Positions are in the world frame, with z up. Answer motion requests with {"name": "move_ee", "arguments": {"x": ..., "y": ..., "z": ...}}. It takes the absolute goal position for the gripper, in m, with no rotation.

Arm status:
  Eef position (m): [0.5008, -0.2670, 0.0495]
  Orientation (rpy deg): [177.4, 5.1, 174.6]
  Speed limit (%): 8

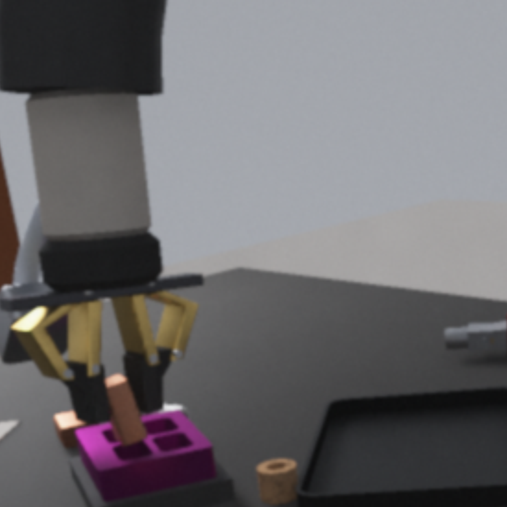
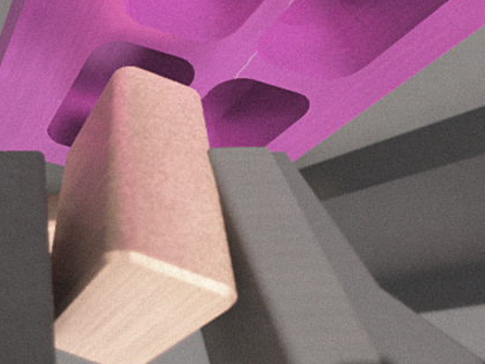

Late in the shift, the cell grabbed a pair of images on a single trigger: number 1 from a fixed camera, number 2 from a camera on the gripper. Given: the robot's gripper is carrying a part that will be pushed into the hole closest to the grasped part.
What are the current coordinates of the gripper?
[0.5008, -0.2670, 0.0495]
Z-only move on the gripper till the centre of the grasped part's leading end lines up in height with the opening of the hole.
{"name": "move_ee", "arguments": {"x": 0.5008, "y": -0.2670, "z": 0.0436}}
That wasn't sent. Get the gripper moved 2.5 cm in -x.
{"name": "move_ee", "arguments": {"x": 0.4758, "y": -0.2670, "z": 0.0495}}
